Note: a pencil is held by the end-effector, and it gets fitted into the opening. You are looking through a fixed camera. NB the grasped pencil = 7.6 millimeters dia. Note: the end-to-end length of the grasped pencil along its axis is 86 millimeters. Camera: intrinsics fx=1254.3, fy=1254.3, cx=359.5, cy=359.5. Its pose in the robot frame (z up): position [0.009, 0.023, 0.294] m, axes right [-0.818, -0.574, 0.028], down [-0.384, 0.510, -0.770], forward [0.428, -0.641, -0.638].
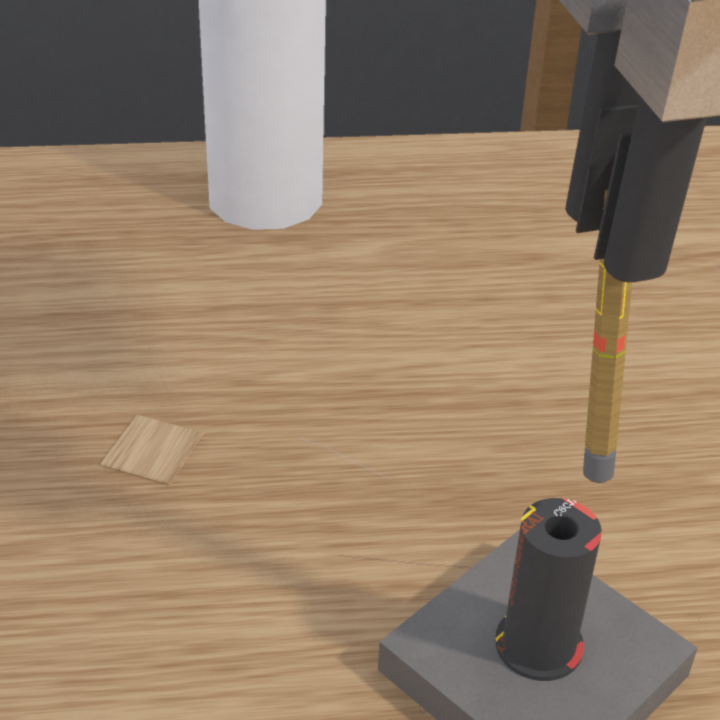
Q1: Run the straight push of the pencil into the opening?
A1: Not yet. Tilt the pencil's back end 5 degrees right and 8 degrees towards the camera, pivoting on its leading end. Shift the pencil 6.4 mm left and 4.5 mm towards the camera. Then guide it straight in.

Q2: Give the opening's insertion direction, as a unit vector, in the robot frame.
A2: [0.00, 0.00, -1.00]

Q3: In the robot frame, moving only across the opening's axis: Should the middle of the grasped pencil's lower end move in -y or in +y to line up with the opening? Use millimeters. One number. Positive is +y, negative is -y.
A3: 6.4
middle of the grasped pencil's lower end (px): (598, 476)
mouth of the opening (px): (561, 526)
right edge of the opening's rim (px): (577, 530)
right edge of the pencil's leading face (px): (609, 477)
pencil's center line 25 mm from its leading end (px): (605, 390)
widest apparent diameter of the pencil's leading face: 23 px
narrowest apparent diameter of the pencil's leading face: 13 px
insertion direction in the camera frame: [-0.03, 0.77, 0.64]
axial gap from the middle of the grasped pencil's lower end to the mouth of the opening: 15.5 mm
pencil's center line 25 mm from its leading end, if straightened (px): (613, 400)
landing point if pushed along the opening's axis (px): (589, 519)
